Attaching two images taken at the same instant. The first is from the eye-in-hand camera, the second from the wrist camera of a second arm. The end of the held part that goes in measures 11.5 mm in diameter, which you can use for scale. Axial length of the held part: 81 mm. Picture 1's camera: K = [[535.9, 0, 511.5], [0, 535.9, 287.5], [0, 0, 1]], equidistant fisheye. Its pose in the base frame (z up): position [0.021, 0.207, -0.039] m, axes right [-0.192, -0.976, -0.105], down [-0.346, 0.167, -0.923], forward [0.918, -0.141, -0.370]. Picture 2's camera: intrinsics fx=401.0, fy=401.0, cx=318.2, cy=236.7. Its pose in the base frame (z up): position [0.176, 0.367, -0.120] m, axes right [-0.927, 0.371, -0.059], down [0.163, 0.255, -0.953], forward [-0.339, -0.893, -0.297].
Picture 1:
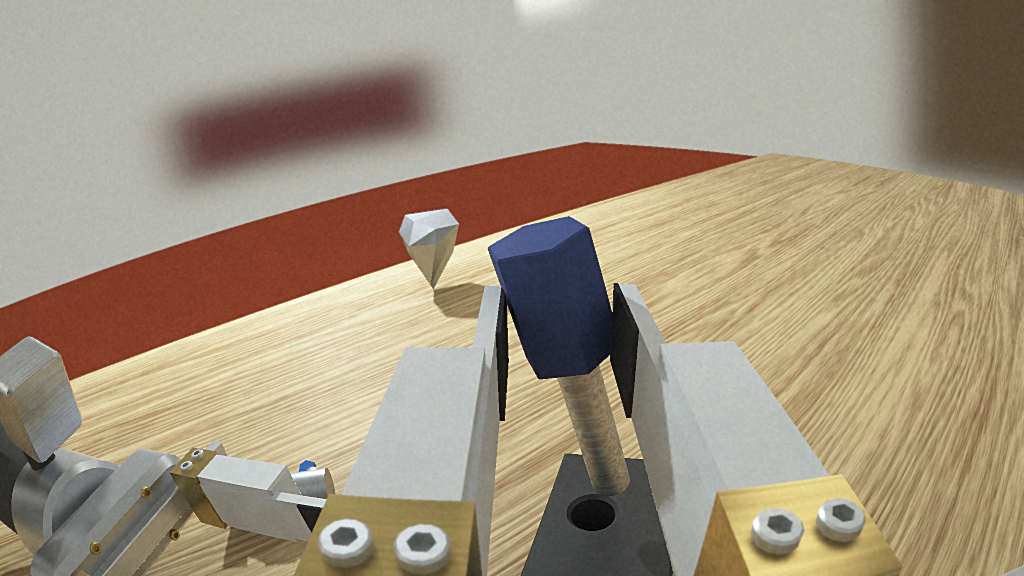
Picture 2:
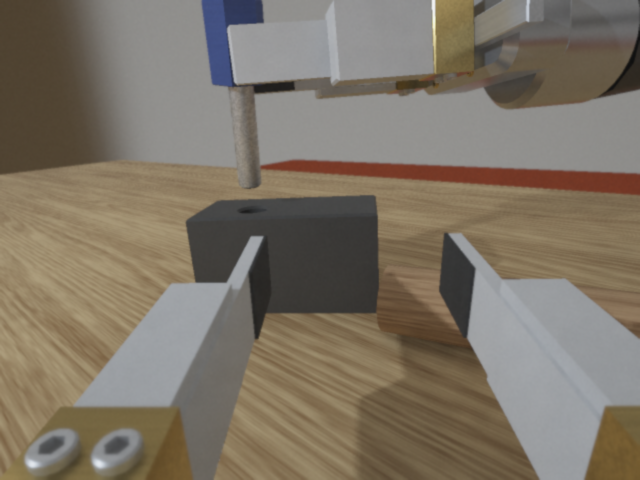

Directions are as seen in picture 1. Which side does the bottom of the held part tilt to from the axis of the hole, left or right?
Right
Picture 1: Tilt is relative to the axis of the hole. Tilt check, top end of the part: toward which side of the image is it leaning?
Left
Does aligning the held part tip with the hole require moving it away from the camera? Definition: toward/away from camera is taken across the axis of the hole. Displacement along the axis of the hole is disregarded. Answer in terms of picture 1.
No
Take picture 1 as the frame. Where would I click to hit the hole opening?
(592, 512)
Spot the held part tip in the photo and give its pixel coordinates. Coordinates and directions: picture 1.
(611, 484)
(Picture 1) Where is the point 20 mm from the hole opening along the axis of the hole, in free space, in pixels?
(591, 465)
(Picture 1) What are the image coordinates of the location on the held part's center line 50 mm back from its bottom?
(571, 348)
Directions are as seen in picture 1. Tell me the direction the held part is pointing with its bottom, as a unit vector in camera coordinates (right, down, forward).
[0.30, 0.88, 0.36]
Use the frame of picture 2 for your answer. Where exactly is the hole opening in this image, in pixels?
(253, 209)
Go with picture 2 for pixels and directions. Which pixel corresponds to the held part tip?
(250, 185)
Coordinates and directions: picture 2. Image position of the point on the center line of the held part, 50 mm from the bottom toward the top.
(240, 79)
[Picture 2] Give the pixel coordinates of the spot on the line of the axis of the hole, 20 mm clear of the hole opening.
(248, 169)
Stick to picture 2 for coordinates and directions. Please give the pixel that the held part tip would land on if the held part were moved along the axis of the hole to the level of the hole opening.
(252, 206)
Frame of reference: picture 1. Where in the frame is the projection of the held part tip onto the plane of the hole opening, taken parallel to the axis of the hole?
(611, 509)
